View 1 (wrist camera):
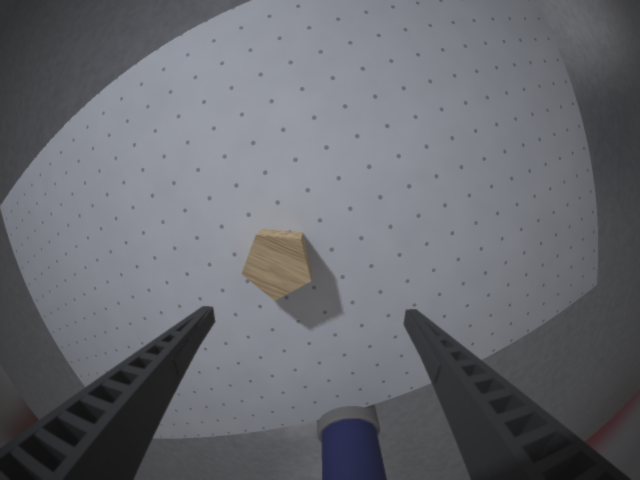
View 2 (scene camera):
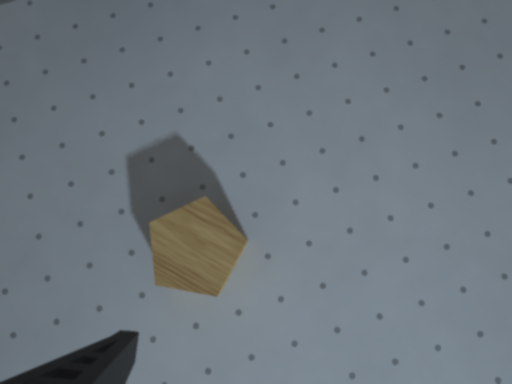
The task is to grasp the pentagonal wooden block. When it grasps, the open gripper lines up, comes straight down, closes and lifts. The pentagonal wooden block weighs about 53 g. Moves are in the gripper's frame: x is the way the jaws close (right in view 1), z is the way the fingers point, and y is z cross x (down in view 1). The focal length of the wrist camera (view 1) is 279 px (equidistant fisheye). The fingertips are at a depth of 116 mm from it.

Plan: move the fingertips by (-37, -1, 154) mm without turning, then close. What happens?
It's held firmly, and lifts cleanly.

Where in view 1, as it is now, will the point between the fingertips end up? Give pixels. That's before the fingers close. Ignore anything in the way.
(275, 236)

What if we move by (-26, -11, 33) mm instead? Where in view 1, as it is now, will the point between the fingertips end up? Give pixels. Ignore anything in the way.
(261, 268)

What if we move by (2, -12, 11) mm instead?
(314, 283)
